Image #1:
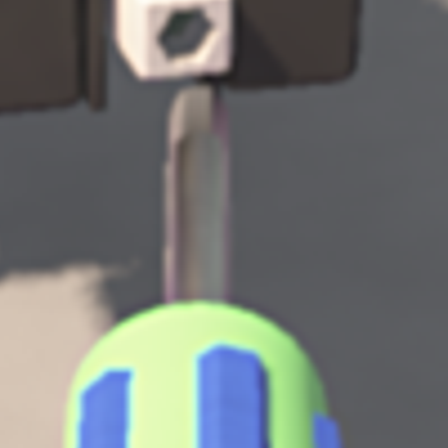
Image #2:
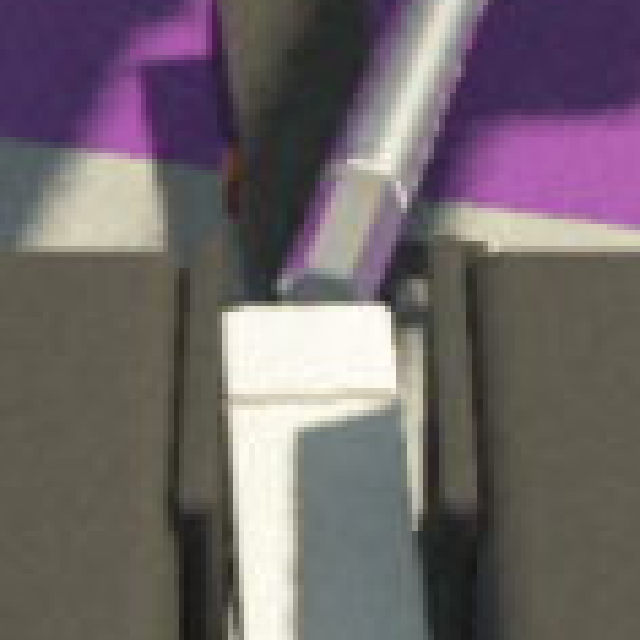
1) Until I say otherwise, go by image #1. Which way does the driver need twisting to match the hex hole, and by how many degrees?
Clockwise, 8°

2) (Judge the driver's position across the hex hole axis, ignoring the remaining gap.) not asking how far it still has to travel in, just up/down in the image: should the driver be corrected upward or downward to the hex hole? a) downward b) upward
b

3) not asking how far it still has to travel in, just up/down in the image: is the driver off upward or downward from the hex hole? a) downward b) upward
a

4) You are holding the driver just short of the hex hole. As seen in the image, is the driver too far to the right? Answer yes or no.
No

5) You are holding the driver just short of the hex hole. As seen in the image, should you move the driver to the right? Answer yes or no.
Yes

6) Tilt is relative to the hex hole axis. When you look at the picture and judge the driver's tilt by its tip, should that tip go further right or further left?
The tip should go further left.

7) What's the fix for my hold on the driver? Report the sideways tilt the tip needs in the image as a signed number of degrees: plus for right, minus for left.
-17°
